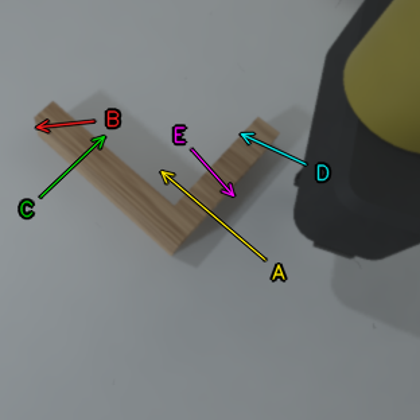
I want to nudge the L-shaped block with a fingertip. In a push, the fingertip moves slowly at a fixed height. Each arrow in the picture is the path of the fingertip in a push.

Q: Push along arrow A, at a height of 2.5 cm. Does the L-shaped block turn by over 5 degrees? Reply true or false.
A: false
